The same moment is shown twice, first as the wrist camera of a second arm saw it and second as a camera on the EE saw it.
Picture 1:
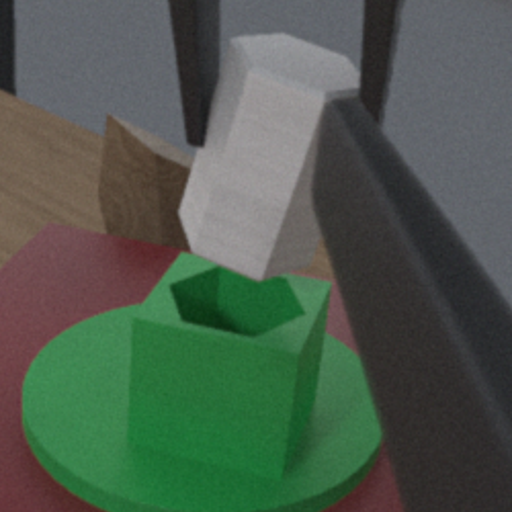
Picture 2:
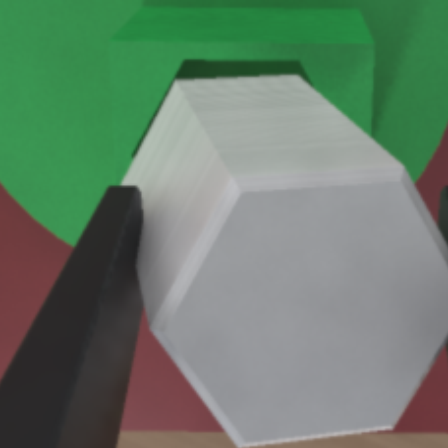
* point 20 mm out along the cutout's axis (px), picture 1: (242, 230)
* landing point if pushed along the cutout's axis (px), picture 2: (242, 149)
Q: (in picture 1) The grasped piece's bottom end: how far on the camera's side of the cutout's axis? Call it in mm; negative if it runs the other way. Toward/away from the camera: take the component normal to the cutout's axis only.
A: -1.2
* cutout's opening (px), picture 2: (242, 156)
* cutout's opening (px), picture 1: (236, 299)
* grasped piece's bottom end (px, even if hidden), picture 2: (237, 178)
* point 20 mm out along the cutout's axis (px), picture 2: (236, 194)
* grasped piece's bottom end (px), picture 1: (242, 243)
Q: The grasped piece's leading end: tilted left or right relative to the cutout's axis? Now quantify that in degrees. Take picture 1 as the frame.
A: left, 12.5°
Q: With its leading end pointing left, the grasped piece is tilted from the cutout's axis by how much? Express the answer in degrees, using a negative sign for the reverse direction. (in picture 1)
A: 12.5
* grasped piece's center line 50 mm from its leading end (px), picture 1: (301, 64)
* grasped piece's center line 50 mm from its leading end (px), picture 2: (318, 313)
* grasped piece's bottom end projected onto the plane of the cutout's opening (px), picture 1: (237, 297)
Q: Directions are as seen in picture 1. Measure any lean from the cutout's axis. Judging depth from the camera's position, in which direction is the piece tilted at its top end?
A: Toward the camera's position
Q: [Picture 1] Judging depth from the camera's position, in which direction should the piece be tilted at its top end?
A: Away from the camera's position
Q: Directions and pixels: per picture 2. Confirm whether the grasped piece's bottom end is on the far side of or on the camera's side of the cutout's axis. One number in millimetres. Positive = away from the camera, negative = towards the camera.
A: -1.2
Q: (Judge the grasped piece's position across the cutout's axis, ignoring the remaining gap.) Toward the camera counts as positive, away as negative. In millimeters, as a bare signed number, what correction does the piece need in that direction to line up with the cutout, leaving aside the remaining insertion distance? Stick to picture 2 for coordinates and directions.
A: -1.2
